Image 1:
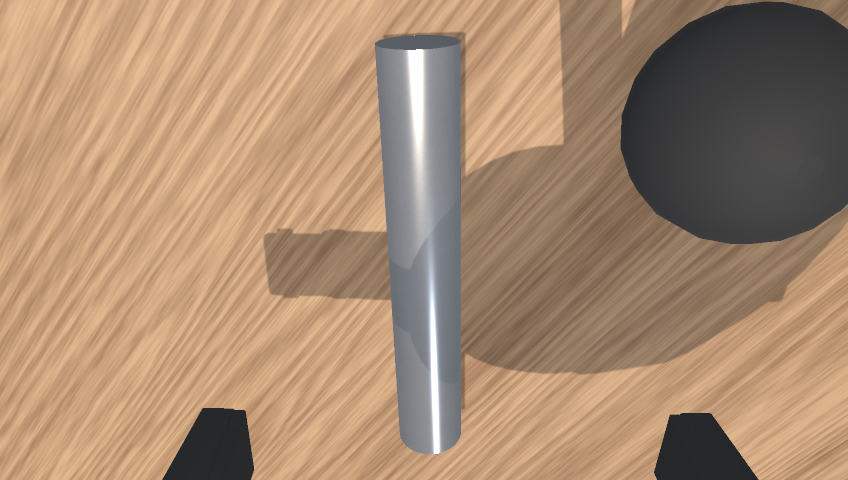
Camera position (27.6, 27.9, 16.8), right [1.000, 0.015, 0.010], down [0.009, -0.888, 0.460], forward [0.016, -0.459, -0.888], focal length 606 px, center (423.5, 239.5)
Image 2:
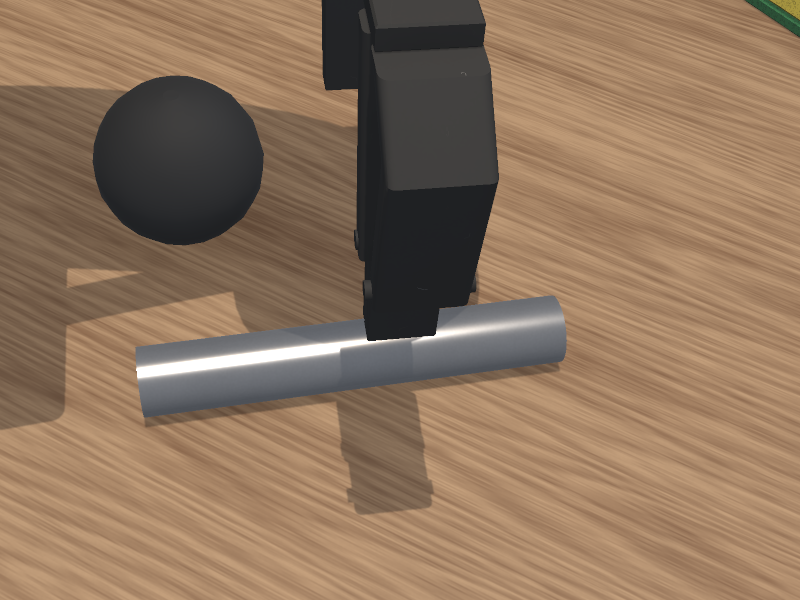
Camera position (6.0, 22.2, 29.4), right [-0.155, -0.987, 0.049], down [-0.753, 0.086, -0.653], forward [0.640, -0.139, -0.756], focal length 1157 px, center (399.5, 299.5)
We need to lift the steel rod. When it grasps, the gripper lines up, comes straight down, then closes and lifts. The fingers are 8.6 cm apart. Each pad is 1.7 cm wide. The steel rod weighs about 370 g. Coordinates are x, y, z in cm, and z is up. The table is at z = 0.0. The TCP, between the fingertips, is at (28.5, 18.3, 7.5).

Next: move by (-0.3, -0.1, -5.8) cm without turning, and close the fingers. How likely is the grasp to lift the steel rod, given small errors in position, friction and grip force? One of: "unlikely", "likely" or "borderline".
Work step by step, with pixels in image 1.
Open fingertips: (290, 294) and (581, 298)
Their height above the table: 1.7 cm
Way in: clear.
The fingers overlap it by 0.5 cm from their tips.
They meet a corner or a slope.
That's too steep for friction to hold.
Answer: unlikely

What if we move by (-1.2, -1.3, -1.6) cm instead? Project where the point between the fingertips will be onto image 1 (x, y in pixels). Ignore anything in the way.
(401, 429)

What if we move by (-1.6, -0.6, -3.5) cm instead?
(386, 357)

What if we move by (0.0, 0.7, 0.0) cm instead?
(458, 415)

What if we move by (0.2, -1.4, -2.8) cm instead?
(457, 398)
